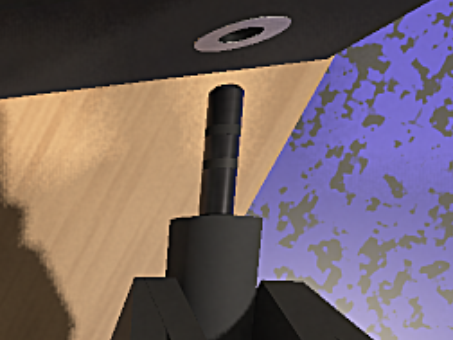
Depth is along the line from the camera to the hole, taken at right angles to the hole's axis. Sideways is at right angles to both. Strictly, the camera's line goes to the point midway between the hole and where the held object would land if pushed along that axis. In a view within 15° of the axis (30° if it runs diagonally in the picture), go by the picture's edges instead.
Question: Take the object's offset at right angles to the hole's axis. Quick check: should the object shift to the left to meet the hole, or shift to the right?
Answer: It should shift to the right.

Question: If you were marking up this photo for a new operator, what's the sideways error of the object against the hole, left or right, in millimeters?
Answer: Left, 1.6 mm

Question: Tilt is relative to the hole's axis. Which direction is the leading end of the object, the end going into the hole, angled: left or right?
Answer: right

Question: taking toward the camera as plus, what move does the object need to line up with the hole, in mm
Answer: +3.3 mm

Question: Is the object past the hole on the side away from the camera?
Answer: Yes

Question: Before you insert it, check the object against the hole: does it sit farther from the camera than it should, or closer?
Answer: Farther
